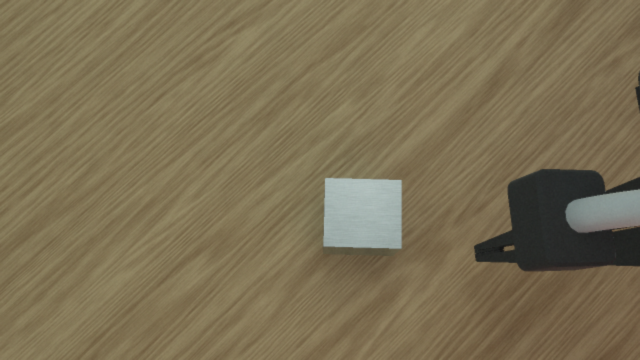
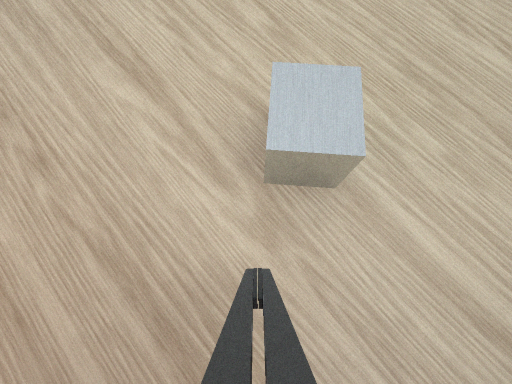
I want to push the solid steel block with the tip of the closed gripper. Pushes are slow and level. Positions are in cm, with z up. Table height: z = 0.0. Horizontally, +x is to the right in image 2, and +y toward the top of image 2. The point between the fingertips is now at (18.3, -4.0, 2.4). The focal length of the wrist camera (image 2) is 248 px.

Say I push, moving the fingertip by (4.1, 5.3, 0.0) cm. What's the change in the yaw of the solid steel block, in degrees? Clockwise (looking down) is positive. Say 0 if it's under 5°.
-12
